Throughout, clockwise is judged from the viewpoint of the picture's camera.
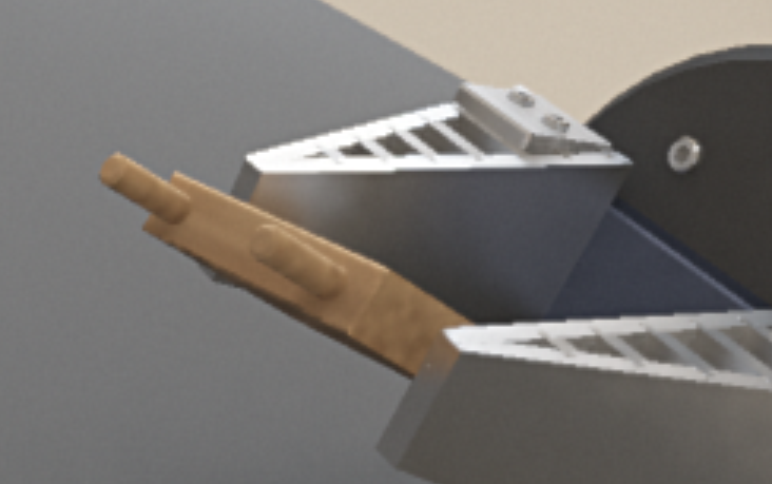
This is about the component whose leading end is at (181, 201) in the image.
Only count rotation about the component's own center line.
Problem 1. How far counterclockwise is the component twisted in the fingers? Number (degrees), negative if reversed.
13

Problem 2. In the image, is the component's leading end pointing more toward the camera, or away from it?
toward

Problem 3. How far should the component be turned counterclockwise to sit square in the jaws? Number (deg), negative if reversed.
-13
